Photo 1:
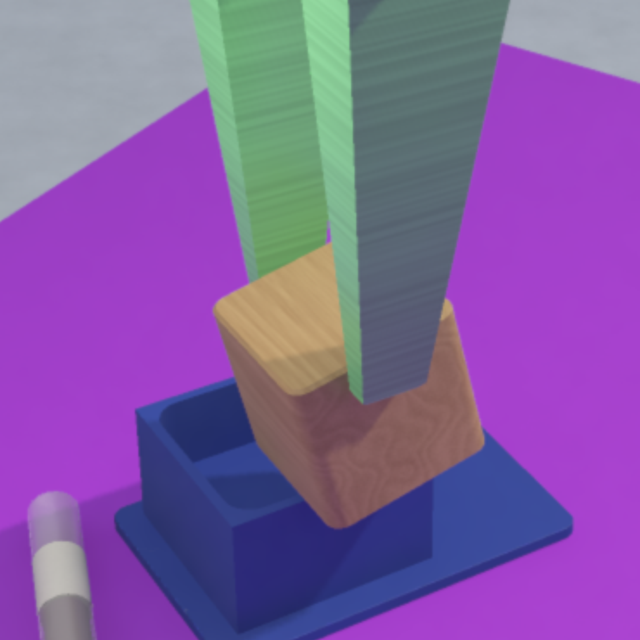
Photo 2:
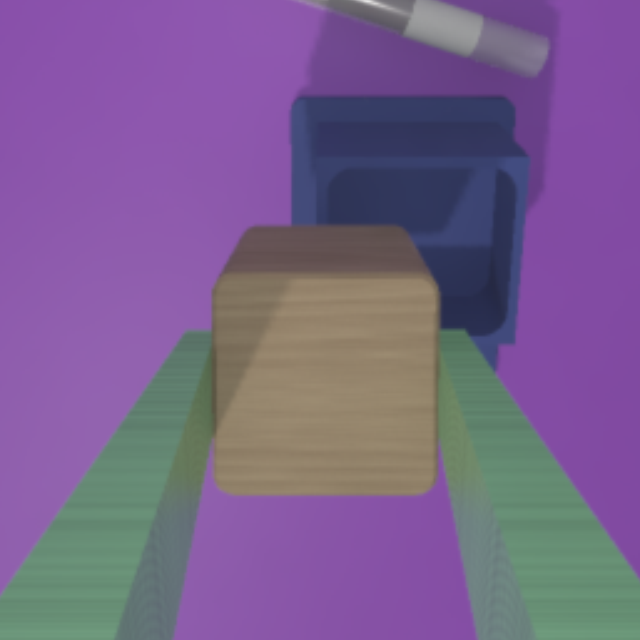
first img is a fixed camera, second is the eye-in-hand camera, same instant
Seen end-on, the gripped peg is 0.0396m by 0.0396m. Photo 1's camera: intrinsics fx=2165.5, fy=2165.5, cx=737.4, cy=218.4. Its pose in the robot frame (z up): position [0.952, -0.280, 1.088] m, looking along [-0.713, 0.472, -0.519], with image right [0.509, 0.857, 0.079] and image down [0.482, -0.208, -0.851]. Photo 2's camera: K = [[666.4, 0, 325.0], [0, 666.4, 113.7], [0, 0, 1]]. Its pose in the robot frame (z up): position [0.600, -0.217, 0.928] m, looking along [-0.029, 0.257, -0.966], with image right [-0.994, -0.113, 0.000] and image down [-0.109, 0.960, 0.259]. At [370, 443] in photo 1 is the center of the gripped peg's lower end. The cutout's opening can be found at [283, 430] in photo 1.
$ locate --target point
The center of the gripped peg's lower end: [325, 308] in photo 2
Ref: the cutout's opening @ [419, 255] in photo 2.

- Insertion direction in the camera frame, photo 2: [0.00, -0.26, 0.97]
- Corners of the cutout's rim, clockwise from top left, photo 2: [326, 167], [518, 167], [505, 336], [326, 336]
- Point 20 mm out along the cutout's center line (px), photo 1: [280, 359]
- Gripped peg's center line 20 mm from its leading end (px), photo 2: [325, 340]
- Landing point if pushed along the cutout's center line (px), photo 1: [370, 469]
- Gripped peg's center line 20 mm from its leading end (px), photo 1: [351, 378]

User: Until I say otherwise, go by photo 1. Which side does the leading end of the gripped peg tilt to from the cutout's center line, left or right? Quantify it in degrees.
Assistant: 11 deg right

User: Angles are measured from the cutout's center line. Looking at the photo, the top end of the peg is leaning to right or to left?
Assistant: left
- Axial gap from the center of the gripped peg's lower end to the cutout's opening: 7.3 mm

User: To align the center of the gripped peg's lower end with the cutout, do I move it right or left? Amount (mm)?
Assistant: 19.3 mm left

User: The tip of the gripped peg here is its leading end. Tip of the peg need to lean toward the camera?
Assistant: Yes
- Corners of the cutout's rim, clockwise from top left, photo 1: [149, 411], [324, 353], [418, 450], [237, 516]
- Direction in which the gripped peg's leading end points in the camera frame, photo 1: [0.10, 0.77, 0.63]

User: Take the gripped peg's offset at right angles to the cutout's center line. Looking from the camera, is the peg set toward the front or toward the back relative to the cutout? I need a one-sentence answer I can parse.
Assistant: It is set toward the front.
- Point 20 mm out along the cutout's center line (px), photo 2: [432, 298]
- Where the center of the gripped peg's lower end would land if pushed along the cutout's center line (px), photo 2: [325, 292]

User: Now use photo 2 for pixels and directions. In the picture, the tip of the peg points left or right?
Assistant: left
